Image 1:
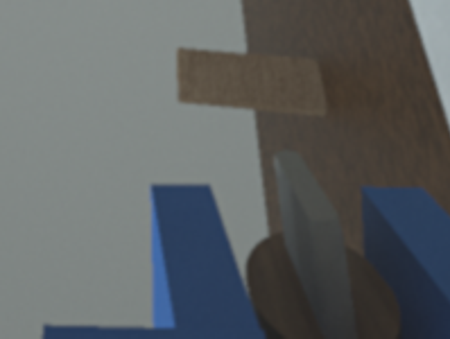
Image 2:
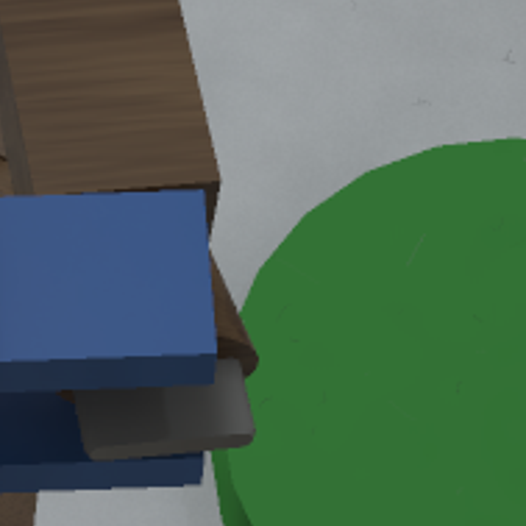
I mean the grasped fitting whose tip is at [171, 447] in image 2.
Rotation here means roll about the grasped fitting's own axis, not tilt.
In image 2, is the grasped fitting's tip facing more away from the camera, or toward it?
toward
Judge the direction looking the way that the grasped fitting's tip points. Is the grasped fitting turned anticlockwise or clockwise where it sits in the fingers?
anticlockwise
